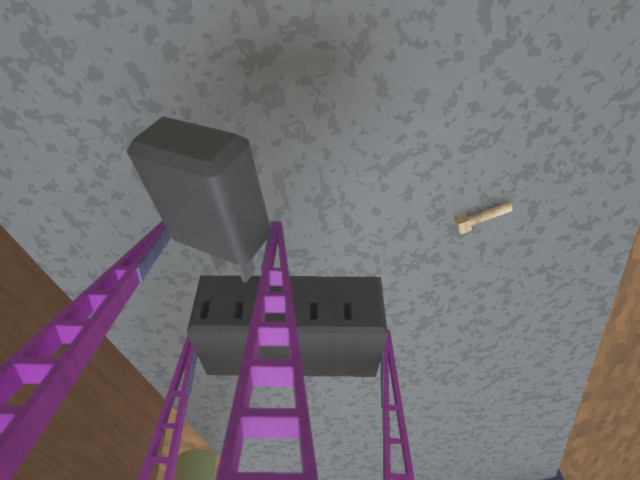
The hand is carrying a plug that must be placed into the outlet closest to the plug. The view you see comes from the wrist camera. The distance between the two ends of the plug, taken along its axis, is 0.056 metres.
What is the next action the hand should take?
Swing the plug's back end 5° right and 2° towards the camera, pivoting on its tip. Roll it 27° counterclockwise, as seen from its back end. Shift the plug 8.3 mm left and 4.6 mm towards the camera. Then push it straight in.
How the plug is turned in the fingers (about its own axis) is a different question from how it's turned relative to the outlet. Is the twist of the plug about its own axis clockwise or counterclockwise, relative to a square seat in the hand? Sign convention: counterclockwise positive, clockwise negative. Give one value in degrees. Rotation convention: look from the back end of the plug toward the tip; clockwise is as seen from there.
-27
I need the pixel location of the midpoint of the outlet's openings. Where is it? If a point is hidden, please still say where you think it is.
x=221, y=309
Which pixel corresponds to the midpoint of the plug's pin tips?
x=235, y=270
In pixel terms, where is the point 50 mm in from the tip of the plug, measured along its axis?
x=191, y=155
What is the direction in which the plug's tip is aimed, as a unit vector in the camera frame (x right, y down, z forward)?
[0.09, 0.66, 0.75]
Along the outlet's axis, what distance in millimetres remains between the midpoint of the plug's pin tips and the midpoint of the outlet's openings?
14.8 mm
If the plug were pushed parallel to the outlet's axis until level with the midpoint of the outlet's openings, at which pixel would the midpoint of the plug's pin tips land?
x=240, y=293
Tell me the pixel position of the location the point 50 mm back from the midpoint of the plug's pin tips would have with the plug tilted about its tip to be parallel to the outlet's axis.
x=207, y=155
